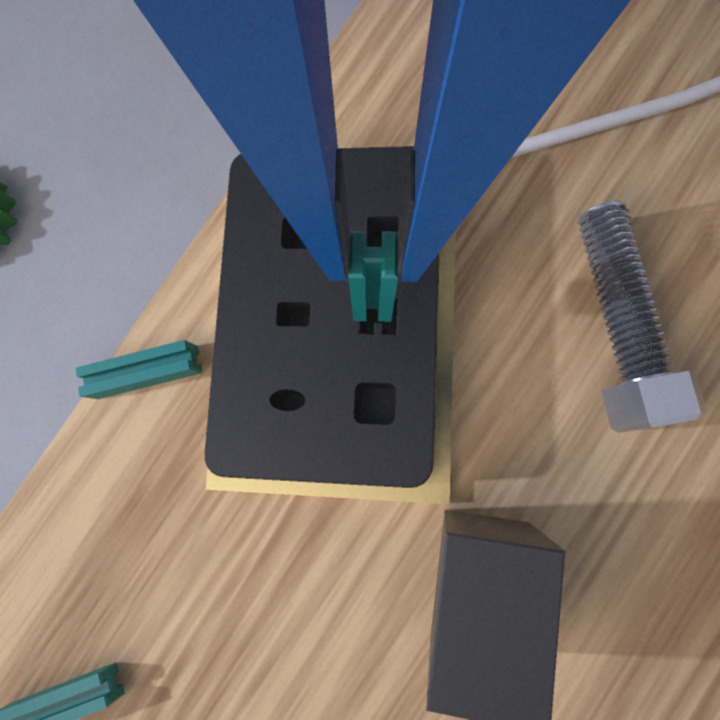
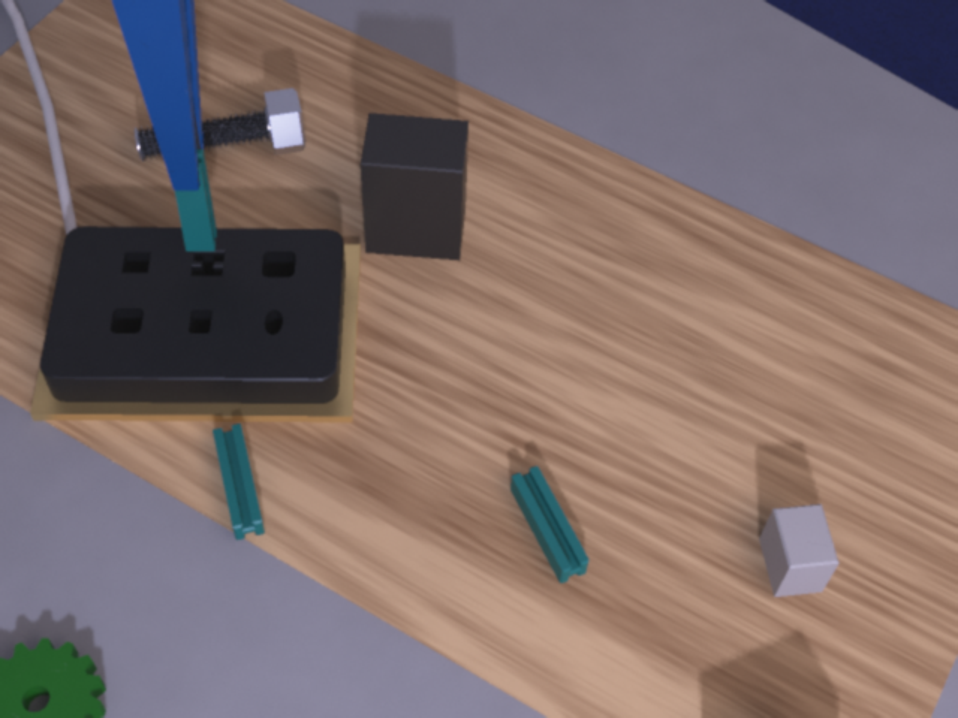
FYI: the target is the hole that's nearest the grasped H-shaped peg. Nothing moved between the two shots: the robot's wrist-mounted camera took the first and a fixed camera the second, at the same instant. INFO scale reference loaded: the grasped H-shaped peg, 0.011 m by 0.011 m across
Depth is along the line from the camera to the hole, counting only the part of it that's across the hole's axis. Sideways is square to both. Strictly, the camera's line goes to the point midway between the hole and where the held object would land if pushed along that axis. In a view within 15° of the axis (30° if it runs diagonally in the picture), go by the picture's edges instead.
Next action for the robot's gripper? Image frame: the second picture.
Swing the grasped H-shaped peg's rear end 7° towards the camera, pivoting on its tip. Then slide it straight in.
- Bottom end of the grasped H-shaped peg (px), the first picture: (372,303)
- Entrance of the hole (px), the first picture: (378,315)
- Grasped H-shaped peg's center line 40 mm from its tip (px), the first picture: (373,258)
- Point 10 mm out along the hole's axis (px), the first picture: (375,307)
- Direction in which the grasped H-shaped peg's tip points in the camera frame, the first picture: [0.02, 0.16, 0.99]
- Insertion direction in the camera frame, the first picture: [0.14, 0.16, 0.98]
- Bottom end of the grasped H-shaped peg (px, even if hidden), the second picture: (202,242)
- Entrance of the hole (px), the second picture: (207,263)
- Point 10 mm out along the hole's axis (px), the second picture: (204,247)
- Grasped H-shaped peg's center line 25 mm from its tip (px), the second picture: (193,195)
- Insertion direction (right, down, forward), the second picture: [-0.03, 0.55, 0.84]
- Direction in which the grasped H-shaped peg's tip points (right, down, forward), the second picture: [-0.03, 0.65, 0.76]
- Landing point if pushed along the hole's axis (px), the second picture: (206,263)
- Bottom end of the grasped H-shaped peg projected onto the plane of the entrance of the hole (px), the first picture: (377,314)
